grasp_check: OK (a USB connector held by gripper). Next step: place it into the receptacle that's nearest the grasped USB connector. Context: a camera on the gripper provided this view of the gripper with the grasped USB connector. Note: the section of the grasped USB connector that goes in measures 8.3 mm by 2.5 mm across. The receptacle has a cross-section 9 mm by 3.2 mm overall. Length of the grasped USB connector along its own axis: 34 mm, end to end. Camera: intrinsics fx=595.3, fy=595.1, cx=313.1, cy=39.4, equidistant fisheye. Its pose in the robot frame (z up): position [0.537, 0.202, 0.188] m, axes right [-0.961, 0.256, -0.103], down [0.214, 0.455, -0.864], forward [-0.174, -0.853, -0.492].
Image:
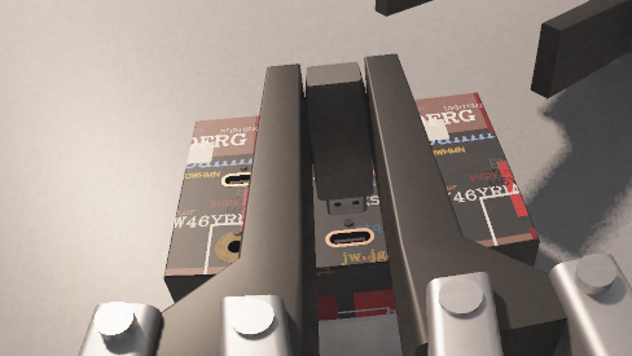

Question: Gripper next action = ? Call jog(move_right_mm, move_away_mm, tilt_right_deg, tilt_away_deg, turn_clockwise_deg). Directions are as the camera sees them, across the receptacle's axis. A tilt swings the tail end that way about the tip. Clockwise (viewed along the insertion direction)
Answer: jog(0.0, 0.1, 0, 0, 0)
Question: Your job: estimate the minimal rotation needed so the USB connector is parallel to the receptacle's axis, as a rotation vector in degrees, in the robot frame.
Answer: [0, 0, 0]
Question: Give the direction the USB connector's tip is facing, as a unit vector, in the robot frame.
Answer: [0.00, 0.00, -1.00]
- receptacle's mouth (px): (349, 237)
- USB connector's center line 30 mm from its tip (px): (335, 92)
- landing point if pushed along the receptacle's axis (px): (350, 238)
